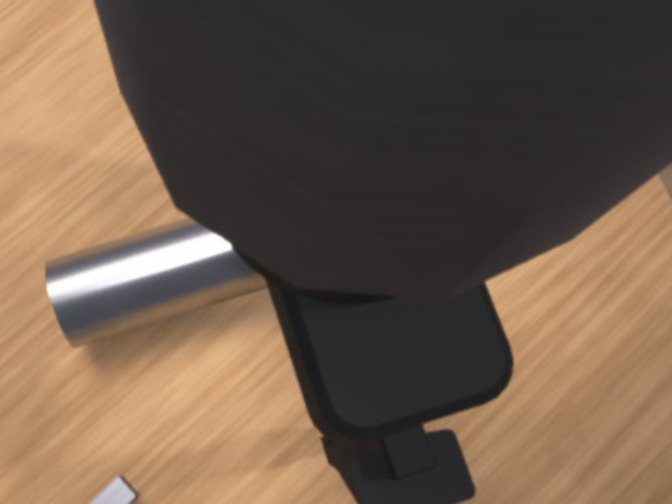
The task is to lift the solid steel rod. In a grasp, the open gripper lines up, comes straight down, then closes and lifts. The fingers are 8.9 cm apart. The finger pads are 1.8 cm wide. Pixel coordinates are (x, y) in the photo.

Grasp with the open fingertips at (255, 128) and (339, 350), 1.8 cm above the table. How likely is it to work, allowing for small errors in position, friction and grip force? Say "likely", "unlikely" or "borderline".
borderline
